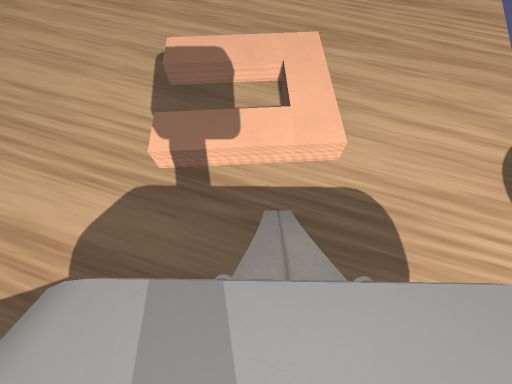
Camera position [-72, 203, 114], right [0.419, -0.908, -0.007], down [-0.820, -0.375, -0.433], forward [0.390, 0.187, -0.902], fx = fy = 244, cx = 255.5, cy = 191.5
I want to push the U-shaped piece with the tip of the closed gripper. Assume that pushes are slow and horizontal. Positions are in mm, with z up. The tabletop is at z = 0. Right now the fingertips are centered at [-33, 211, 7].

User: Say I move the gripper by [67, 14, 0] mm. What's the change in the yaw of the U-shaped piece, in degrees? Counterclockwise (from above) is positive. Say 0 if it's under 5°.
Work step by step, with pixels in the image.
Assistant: The push goes from [277, 215] to [299, 106].
In the image, it goes mostly up.
The center of mass is at [255, 93].
The push's line passes right of the center of mass.
Pushing up, right of the center of mass, turns it counterclockwise.
Answer: 17
